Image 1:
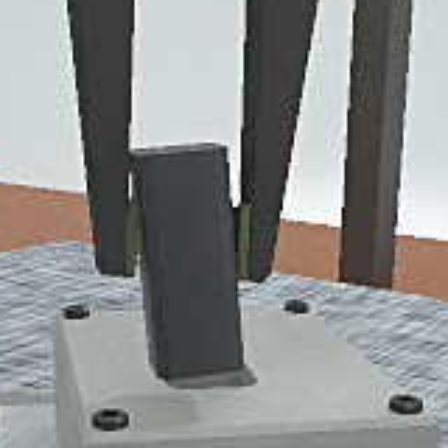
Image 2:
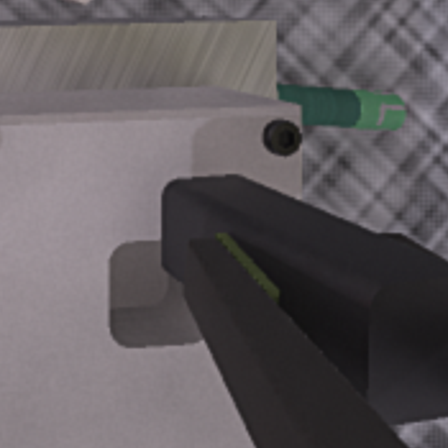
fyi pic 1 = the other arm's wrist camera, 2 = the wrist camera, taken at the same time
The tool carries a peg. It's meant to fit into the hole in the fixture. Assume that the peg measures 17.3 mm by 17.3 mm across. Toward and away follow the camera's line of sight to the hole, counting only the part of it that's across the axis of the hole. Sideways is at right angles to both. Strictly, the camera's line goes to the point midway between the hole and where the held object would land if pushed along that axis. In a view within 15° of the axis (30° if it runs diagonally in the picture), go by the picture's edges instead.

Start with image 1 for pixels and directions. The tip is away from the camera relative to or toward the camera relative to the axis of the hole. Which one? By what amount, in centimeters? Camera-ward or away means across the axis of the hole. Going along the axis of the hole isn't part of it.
toward, 1.53 cm

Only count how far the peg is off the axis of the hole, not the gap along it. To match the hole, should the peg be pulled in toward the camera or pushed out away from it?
Pushed out

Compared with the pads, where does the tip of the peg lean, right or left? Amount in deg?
right, 9.1 degrees

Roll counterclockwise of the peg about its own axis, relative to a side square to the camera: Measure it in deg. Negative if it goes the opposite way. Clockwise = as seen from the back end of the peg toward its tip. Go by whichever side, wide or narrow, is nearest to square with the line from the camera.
9.0

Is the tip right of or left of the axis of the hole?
left

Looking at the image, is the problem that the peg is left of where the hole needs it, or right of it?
It's left of it.

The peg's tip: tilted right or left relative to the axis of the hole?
right

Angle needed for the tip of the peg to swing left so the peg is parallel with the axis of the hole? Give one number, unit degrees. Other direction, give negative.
6.0

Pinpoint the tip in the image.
(196, 364)

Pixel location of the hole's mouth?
(206, 373)

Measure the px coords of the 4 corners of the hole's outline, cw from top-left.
(154, 362), (241, 358), (262, 386), (168, 390)

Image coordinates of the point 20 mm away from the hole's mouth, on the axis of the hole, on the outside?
(208, 282)

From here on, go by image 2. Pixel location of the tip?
(205, 224)

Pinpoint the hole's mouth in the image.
(160, 293)

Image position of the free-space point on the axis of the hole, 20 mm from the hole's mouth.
(221, 345)

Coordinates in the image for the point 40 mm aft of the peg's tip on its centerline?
(412, 339)

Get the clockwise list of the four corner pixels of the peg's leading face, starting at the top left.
(161, 179), (249, 172), (248, 268), (160, 277)

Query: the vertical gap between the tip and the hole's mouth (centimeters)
0.68 cm

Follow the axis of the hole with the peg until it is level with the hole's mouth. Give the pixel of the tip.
(186, 213)

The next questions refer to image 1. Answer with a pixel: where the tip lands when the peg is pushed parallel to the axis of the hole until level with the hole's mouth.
(195, 396)
